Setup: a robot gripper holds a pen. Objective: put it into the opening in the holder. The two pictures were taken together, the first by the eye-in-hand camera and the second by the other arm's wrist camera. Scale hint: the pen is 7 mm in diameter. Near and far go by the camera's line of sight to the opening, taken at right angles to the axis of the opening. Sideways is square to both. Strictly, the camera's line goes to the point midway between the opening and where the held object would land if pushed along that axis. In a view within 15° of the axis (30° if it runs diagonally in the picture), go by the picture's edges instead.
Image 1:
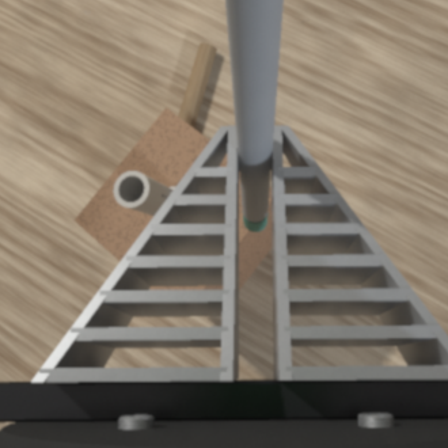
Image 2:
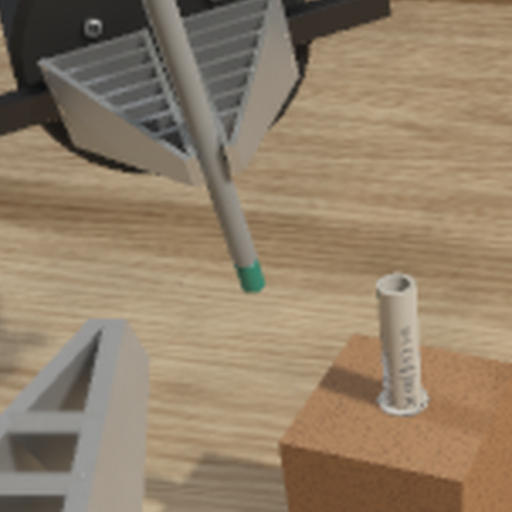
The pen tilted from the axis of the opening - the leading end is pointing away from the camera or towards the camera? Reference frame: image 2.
away
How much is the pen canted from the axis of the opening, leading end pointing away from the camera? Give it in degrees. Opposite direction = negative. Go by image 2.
11
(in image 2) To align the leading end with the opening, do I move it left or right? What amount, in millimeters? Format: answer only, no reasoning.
40.5 mm right
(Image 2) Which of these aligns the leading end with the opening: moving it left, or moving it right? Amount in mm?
40.5 mm right
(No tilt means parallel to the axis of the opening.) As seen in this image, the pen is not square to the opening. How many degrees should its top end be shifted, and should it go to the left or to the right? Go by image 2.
6 degrees, to the right
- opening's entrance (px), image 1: [131, 189]
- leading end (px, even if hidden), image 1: [255, 221]
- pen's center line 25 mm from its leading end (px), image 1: [255, 194]
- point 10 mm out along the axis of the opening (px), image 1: [118, 183]
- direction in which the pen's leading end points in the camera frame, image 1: [0.00, 0.40, 0.92]
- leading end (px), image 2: [254, 287]
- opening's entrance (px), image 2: [396, 284]
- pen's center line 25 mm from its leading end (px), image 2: [233, 223]
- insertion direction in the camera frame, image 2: [0.02, 0.79, 0.61]
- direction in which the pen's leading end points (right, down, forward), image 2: [0.09, 0.64, 0.76]
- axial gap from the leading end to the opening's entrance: 1.8 mm
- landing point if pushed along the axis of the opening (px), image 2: [255, 292]
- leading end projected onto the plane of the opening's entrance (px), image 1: [256, 222]
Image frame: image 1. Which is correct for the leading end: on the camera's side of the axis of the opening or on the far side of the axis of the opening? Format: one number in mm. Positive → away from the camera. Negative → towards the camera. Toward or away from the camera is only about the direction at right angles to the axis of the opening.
-39.9
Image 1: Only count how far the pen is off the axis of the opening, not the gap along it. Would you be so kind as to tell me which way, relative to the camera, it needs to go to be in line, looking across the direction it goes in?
Away from the camera
